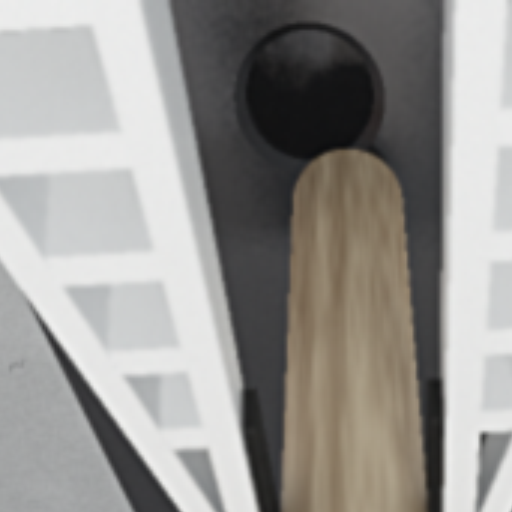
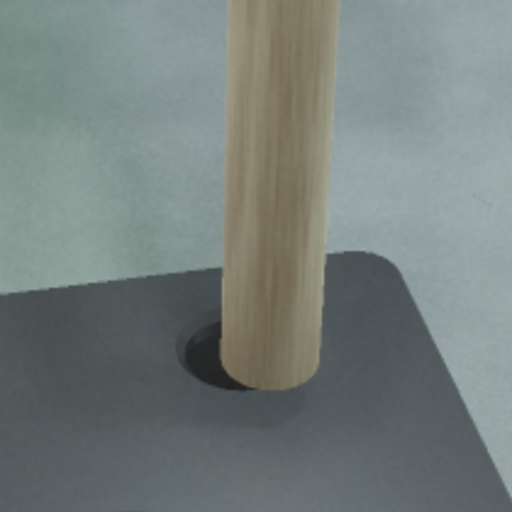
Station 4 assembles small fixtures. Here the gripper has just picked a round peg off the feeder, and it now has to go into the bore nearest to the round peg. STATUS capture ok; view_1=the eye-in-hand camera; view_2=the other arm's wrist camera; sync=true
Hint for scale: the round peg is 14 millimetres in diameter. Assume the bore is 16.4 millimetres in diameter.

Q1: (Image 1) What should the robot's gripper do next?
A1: Move the round peg 5 mm to the left and 10 mm nearer to the camera. Then slide it straight in.
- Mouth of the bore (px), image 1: x=309, y=101
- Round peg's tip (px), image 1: x=347, y=203
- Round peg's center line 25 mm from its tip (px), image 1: x=349, y=302
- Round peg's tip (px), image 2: x=269, y=357
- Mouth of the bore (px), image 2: x=239, y=347
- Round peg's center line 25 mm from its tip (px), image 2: x=275, y=216
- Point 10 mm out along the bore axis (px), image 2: x=240, y=295
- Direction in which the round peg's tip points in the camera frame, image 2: [0.02, 0.83, 0.56]
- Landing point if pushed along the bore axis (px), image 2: x=268, y=394
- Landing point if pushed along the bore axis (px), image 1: x=347, y=178

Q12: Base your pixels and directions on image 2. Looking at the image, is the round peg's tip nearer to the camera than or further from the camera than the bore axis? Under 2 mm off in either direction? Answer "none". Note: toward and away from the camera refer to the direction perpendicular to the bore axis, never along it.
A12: Nearer

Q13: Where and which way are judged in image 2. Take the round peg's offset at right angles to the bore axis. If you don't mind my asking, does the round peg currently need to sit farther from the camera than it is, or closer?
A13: farther

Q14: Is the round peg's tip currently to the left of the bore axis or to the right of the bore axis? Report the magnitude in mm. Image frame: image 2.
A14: 4 mm right

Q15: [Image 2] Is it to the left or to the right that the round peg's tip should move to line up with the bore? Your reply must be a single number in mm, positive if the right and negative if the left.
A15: -4
